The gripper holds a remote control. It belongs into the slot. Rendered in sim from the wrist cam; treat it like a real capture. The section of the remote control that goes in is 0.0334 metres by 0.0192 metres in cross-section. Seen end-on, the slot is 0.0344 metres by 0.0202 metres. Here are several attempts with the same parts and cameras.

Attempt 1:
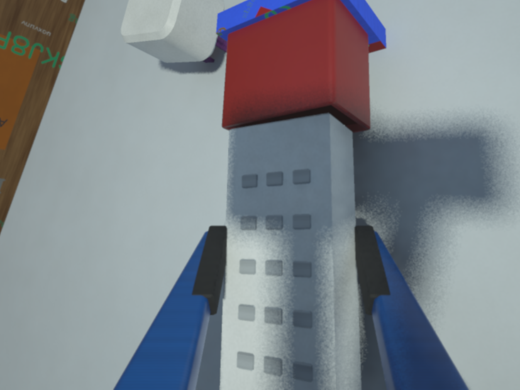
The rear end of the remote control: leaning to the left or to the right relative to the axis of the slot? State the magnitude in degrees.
1° right
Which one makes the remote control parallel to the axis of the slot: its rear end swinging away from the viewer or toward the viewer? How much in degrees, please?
1° toward
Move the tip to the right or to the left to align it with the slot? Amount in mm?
1 mm right
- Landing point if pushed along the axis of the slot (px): [291, 126]
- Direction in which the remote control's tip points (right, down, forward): [0.00, -0.98, 0.20]

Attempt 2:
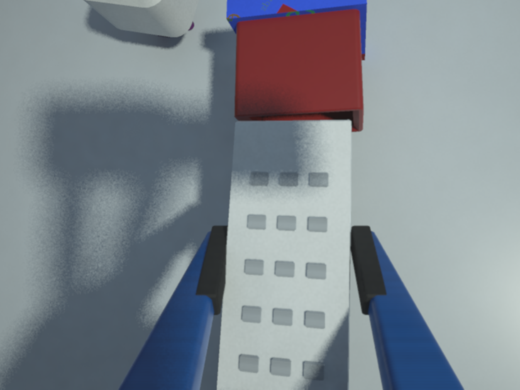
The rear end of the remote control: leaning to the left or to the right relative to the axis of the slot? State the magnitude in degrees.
3° left
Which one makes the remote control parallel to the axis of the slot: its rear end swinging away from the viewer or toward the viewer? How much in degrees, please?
0°
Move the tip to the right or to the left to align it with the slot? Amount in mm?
2 mm right
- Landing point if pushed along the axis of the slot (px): [296, 114]
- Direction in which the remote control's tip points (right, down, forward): [0.04, -0.98, 0.17]

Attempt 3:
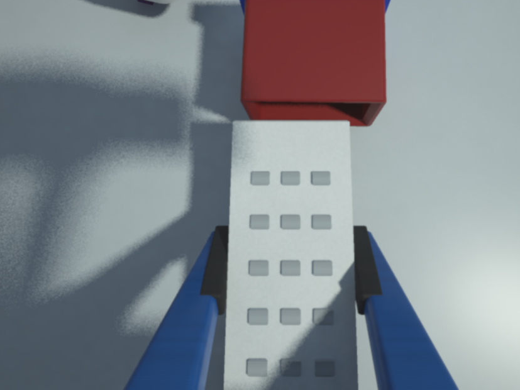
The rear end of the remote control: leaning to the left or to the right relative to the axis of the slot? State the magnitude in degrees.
2° right
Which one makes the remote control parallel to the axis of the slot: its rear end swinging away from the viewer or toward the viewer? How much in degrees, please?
2° away
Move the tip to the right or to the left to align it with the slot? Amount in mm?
6 mm right
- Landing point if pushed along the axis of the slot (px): [291, 115]
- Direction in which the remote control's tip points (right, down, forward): [0.00, -0.98, 0.20]

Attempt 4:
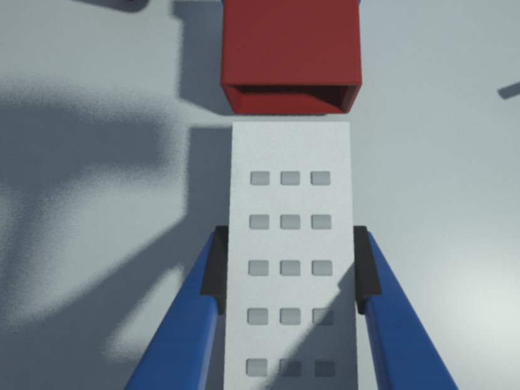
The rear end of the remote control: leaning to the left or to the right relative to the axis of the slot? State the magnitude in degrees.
0°
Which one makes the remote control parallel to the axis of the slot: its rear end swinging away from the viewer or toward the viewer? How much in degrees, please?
0°
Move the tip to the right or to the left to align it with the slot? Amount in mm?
0 mm
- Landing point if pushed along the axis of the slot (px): [291, 100]
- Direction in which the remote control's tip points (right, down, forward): [0.00, -0.98, 0.20]

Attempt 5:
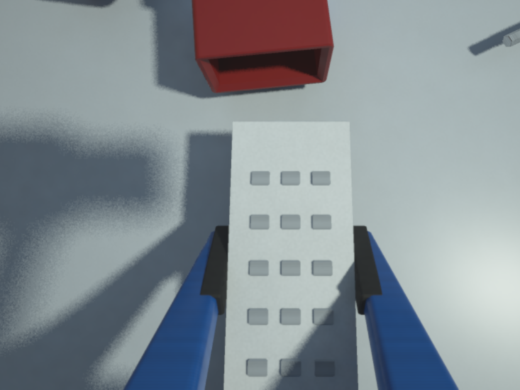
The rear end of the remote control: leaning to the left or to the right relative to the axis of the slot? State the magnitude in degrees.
6° left
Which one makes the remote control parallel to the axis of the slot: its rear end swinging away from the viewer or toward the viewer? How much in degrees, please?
0°
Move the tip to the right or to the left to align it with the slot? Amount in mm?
6 mm left
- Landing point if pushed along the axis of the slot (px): [284, 70]
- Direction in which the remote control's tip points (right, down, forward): [0.00, -0.98, 0.20]
